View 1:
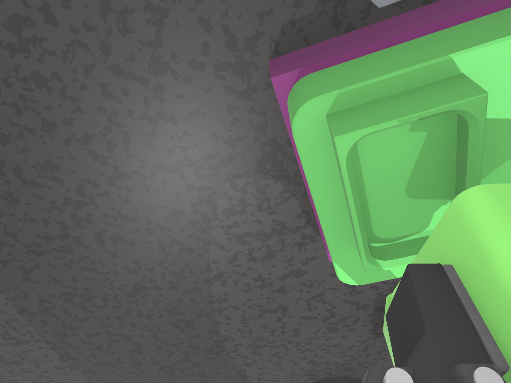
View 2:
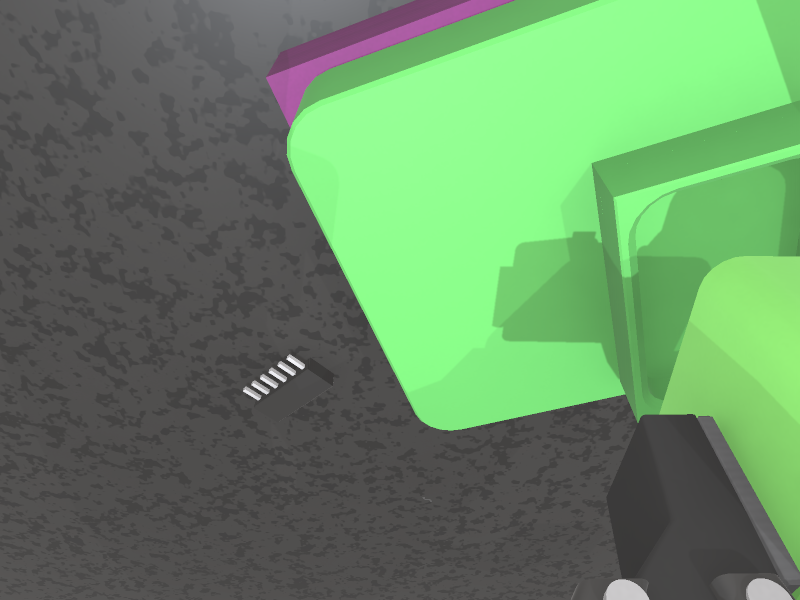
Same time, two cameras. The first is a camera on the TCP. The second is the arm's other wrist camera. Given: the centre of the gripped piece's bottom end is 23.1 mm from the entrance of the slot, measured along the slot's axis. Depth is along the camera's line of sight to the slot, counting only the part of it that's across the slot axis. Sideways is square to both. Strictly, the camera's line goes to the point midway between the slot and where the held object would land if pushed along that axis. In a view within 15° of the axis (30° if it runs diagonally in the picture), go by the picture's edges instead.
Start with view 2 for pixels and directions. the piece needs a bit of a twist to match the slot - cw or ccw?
ccw

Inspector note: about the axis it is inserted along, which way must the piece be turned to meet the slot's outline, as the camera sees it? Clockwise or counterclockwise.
counterclockwise

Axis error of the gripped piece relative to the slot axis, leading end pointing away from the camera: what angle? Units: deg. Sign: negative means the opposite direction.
8

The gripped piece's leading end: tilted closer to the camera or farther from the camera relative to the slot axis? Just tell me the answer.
farther

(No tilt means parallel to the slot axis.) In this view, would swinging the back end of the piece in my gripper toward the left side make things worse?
No

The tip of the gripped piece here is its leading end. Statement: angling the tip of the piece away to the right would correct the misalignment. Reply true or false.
true

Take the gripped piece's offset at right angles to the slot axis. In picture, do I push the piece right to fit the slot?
Yes

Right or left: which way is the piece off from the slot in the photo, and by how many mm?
Left, 7 mm
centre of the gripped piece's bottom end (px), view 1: (469, 250)
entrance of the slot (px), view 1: (414, 203)
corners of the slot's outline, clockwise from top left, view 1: (348, 144), (473, 109), (465, 248), (373, 267)
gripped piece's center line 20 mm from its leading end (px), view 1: (507, 320)
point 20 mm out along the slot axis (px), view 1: (438, 248)
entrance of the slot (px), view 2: (731, 306)
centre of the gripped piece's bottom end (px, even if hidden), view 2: (749, 398)
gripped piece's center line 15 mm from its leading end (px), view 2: (798, 462)
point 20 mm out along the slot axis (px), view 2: (783, 377)
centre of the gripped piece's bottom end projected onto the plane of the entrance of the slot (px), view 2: (695, 315)
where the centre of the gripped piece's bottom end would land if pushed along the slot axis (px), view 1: (436, 198)
